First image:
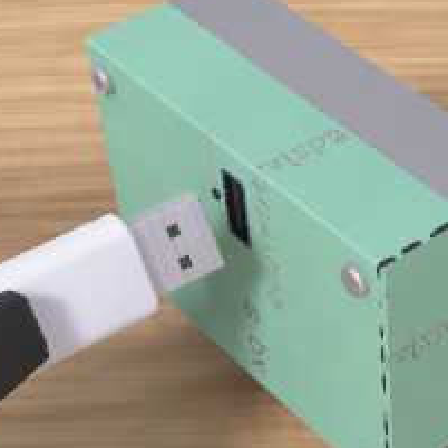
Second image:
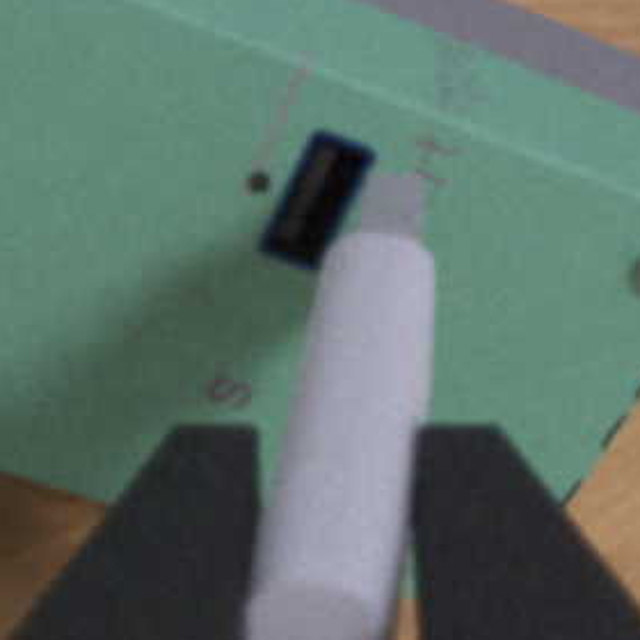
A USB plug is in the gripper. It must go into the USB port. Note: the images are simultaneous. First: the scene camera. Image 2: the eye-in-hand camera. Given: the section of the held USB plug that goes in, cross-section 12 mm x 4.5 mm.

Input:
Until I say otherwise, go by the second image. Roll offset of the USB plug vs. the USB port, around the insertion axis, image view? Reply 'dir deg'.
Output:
ccw 23
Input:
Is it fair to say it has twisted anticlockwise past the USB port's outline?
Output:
Yes
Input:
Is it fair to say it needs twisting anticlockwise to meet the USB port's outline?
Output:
No
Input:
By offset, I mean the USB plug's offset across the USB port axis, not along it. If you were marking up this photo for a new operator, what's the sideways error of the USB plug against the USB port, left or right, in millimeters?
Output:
Right, 6.4 mm
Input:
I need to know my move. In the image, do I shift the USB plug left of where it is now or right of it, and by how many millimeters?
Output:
Left of it, 6.4 mm
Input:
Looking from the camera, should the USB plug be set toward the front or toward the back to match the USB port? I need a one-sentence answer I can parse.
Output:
It should be set toward the back.
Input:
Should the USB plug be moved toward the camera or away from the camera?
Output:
away from the camera
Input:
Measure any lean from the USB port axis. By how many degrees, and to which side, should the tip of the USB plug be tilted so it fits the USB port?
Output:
7° to the left
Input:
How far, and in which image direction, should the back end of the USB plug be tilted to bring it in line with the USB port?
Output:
7° to the right
